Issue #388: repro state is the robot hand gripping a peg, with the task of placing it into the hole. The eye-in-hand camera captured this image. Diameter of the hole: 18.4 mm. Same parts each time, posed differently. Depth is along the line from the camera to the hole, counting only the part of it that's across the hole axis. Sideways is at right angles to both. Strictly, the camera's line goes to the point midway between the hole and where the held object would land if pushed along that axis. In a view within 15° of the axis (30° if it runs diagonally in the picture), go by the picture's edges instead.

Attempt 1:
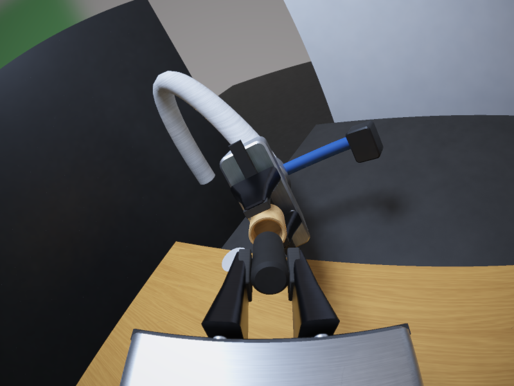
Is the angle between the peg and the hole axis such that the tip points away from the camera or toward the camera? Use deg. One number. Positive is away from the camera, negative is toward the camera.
6.6
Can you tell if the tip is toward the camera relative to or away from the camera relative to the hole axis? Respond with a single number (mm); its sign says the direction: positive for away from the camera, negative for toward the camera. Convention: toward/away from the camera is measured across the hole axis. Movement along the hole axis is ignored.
0
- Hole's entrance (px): (267, 234)

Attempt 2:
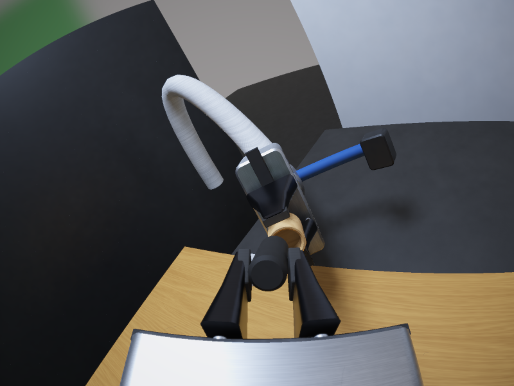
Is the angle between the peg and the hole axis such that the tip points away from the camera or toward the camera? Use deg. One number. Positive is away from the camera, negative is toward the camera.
13.8
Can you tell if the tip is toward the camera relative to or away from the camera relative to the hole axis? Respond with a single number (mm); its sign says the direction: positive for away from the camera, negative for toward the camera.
-2
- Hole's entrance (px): (287, 243)

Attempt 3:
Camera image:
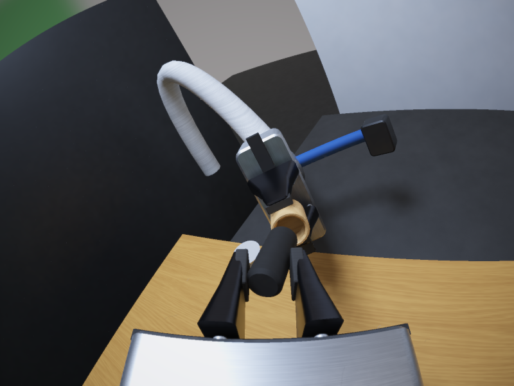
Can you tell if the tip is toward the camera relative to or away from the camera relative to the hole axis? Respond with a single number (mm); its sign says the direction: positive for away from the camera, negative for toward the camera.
-2
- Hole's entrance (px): (290, 230)

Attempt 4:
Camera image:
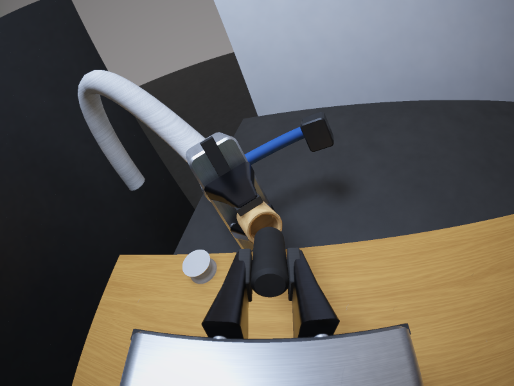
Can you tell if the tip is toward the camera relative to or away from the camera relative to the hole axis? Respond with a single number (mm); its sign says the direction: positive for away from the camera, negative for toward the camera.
-1
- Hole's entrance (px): (265, 229)
